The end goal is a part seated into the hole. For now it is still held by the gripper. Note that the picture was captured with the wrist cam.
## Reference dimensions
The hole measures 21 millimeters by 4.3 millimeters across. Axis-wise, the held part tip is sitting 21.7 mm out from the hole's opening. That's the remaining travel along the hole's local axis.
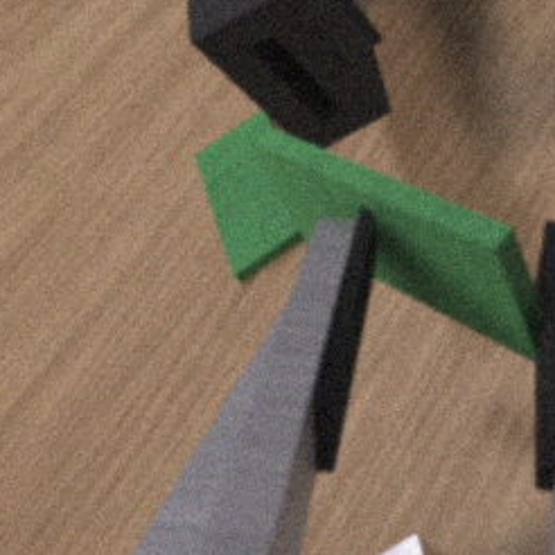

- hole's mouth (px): [299, 81]
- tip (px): [286, 186]
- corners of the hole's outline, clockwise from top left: [248, 48], [273, 34], [344, 110], [322, 122]
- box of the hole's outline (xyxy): [248, 34, 344, 122]
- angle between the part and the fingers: 52.5 degrees
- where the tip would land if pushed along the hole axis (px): [271, 84]
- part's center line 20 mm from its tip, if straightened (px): [305, 305]
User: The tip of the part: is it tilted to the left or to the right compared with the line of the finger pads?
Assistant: left
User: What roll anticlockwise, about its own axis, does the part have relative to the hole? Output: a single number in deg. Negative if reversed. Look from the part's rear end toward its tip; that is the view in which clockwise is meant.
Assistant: -15.4
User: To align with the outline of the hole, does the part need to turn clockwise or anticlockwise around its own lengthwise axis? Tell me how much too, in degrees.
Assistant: anticlockwise, 15.4 degrees
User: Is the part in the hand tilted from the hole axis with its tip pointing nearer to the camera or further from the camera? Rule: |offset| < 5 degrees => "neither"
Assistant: further
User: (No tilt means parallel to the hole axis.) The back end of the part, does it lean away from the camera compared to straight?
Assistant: No
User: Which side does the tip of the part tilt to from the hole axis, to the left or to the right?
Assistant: left
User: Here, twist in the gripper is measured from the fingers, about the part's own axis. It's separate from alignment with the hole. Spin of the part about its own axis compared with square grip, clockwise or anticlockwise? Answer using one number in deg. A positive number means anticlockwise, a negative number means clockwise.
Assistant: 32.4
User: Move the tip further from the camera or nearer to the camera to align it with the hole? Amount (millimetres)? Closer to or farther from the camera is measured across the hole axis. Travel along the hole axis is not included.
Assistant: further, 0.4 mm
